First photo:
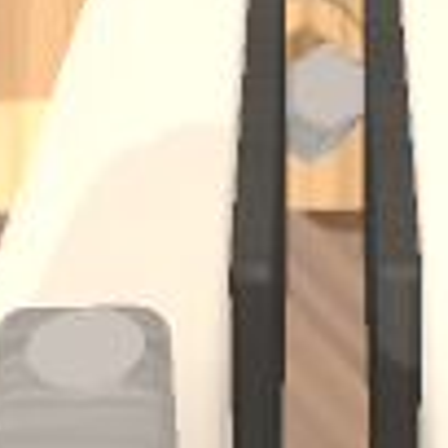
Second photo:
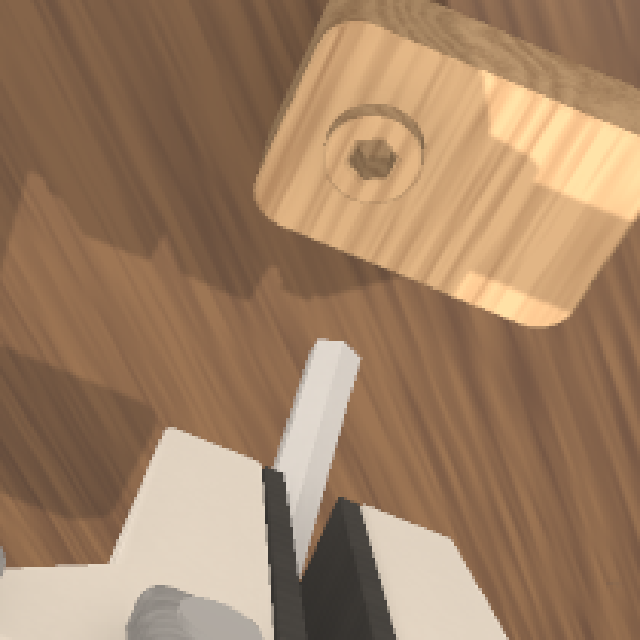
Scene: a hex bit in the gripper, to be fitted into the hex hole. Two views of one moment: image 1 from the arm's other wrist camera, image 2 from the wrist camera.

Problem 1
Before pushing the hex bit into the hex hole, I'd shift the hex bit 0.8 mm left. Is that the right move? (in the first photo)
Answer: No. Tilt the hex bit's back end 2° left and 12° down in the image, pivoting on its tip. Then make that move, and guide it straight in.
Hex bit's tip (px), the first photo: (309, 128)
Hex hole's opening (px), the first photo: (303, 60)
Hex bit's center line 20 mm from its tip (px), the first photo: (319, 107)
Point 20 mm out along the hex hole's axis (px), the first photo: (301, 89)
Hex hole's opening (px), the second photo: (372, 162)
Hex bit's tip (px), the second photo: (334, 354)
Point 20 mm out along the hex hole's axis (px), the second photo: (358, 250)
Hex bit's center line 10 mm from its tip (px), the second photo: (311, 433)
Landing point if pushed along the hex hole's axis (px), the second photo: (366, 158)
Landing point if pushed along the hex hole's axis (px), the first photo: (312, 62)
